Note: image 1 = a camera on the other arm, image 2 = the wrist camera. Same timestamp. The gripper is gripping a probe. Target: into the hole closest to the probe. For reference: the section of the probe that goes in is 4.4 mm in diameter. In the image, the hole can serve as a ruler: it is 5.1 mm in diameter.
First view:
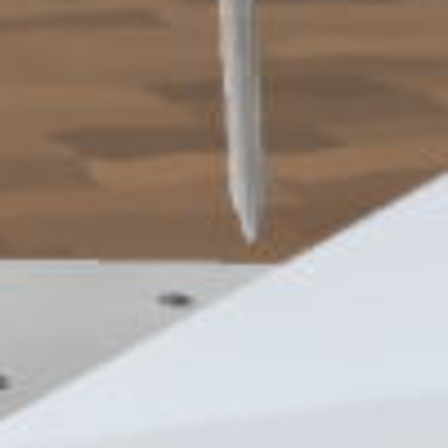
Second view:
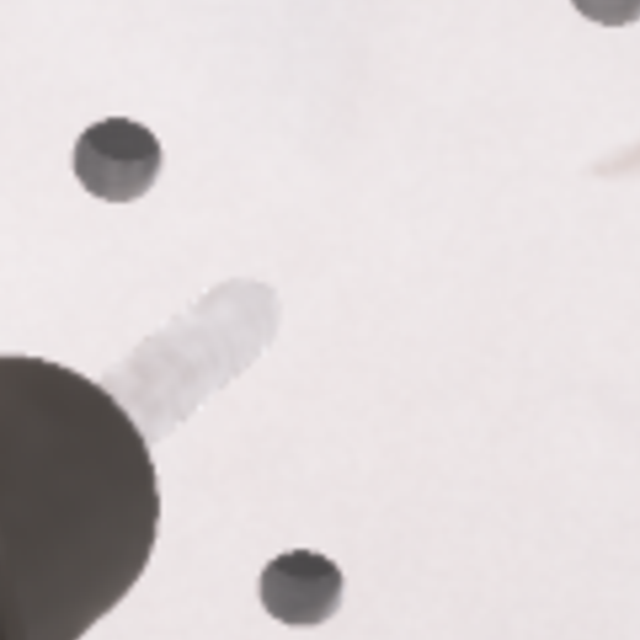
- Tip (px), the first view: [250, 242]
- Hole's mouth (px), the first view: [176, 300]
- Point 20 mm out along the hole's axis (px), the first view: [195, 160]
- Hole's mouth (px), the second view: [117, 160]
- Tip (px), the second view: [272, 291]
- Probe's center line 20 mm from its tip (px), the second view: [162, 380]
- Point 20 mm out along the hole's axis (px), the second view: [84, 306]
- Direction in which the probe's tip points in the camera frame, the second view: [0.39, -0.30, 0.87]
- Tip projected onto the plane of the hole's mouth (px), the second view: [282, 212]
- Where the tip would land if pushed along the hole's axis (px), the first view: [239, 318]
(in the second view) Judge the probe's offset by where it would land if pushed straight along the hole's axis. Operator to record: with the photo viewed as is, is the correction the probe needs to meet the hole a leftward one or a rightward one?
Leftward
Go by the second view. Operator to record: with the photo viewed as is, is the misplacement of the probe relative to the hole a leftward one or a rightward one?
Rightward
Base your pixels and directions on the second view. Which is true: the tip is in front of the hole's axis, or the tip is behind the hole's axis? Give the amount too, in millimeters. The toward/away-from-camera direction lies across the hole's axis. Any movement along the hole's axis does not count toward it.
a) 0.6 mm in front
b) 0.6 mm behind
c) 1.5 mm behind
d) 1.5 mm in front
c
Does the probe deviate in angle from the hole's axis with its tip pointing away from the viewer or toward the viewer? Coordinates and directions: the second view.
Away
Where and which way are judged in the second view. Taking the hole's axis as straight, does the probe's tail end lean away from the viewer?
No
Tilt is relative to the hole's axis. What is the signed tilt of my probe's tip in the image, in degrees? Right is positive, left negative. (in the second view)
14°
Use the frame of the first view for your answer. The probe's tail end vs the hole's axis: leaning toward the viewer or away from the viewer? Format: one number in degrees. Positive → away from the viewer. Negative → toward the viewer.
12
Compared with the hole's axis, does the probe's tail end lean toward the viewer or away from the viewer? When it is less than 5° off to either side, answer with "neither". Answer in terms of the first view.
Away
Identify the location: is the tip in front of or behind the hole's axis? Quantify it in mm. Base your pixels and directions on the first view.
4.1 mm in front
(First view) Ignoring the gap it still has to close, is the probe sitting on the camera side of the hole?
Yes
